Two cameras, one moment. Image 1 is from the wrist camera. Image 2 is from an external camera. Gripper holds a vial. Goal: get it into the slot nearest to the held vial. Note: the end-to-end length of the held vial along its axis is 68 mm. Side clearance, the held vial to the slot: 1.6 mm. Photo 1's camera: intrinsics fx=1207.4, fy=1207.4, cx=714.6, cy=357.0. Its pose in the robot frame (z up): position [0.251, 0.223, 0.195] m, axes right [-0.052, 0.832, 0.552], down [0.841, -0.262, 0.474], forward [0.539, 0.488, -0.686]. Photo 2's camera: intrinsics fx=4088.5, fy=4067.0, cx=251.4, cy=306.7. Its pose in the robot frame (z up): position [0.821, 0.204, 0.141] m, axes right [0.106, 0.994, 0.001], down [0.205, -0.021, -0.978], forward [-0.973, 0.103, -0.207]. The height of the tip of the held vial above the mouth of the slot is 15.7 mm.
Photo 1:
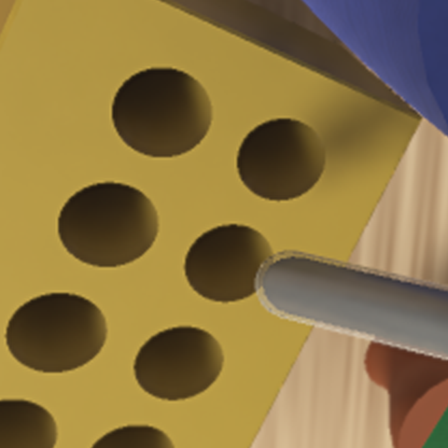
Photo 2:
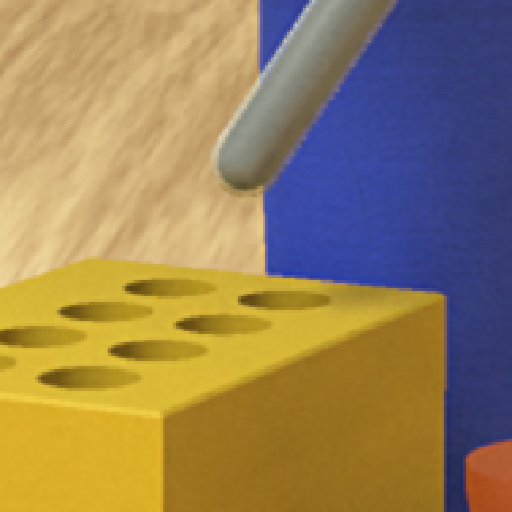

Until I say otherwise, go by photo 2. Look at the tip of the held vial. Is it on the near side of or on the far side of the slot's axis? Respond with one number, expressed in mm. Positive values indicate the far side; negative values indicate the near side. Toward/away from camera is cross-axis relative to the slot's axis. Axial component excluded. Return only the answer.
5.2
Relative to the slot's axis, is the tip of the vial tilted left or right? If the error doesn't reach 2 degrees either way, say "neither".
left
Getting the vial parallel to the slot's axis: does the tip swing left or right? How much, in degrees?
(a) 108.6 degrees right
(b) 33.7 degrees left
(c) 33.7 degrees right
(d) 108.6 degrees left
c
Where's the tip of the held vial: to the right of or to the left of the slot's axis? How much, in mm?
right, 0.4 mm
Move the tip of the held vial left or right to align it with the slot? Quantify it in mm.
left, 0.4 mm
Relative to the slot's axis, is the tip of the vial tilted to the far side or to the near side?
near side
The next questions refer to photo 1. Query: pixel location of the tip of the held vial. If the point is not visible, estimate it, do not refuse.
(264, 278)
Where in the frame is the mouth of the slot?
(230, 263)
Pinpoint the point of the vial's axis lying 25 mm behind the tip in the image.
(429, 318)
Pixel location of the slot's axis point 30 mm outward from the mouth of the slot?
(297, 366)
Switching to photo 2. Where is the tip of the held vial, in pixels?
(226, 191)
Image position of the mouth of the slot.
(223, 324)
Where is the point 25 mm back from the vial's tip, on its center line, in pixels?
(340, 22)
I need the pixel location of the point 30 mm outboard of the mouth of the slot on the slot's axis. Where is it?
(223, 82)
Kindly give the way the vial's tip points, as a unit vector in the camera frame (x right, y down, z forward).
[-0.55, 0.83, 0.08]
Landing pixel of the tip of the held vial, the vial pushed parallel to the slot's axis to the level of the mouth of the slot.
(226, 315)
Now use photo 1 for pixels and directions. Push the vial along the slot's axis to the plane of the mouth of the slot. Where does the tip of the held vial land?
(230, 229)
